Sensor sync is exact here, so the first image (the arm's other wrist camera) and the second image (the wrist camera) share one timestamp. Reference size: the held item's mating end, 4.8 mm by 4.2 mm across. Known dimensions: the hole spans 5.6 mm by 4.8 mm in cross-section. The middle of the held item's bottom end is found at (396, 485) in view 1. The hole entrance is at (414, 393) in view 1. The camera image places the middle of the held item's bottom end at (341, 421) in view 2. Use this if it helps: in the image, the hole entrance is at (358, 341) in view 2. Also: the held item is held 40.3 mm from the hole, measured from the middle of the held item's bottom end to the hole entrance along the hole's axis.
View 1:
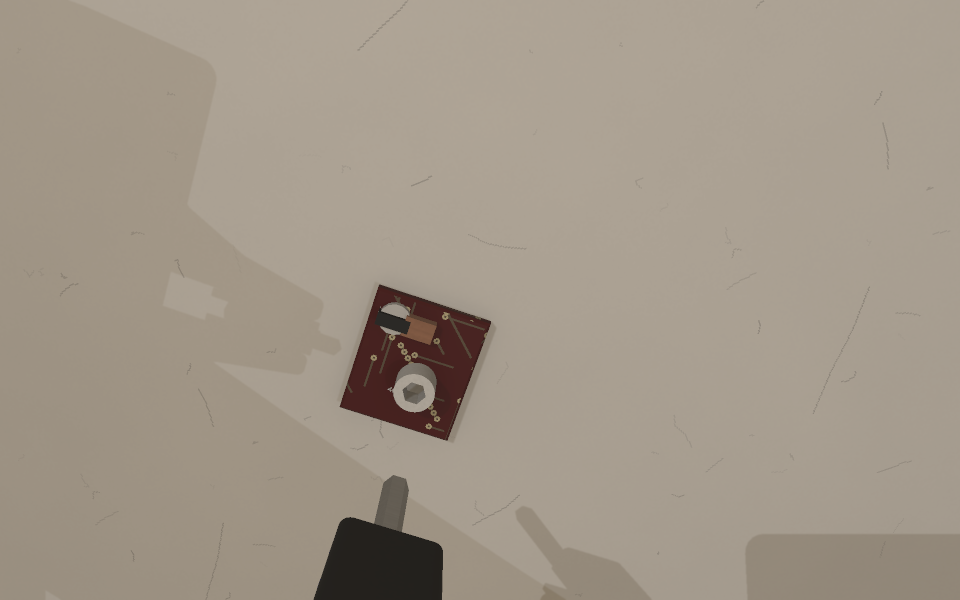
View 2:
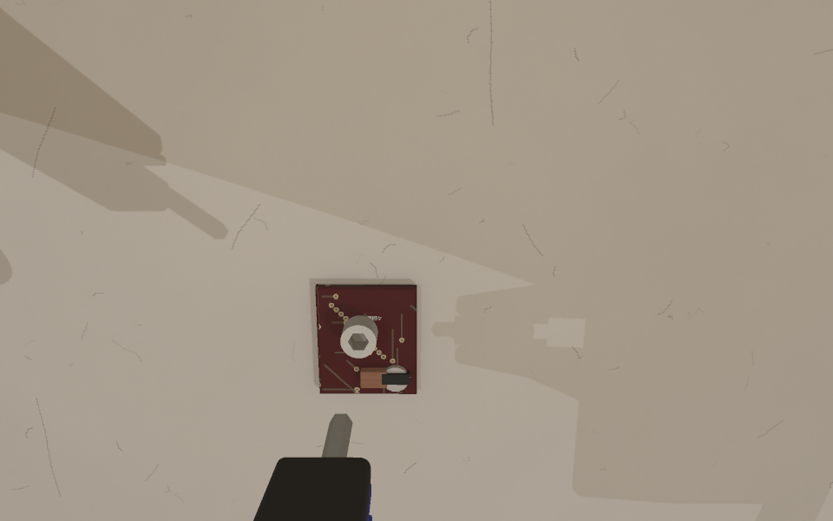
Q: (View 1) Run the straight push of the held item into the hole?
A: Yes. It's lined up and straight, so slide it straight in.
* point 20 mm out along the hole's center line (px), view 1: (405, 433)
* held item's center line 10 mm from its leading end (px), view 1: (390, 516)
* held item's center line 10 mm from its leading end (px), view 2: (335, 448)
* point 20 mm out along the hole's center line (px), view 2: (351, 376)
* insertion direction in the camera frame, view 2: [0.01, -0.30, 0.95]
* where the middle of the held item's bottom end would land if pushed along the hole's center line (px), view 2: (357, 341)
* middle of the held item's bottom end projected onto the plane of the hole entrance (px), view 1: (414, 393)
